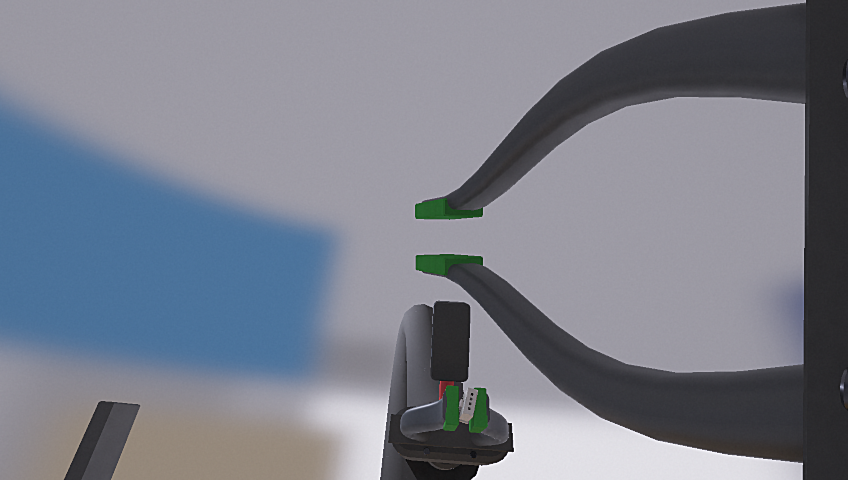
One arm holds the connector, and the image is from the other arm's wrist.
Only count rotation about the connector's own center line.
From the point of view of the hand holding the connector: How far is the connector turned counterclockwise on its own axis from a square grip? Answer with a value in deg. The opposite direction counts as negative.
13
